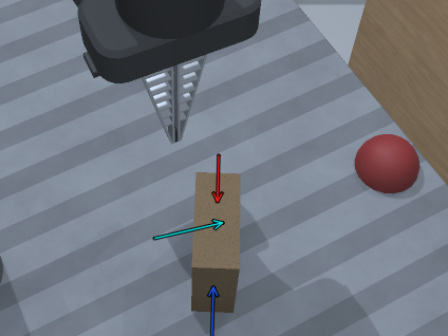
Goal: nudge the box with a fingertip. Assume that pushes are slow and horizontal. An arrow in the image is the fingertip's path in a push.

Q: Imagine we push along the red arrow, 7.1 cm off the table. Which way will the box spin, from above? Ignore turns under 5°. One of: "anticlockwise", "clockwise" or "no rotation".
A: no rotation
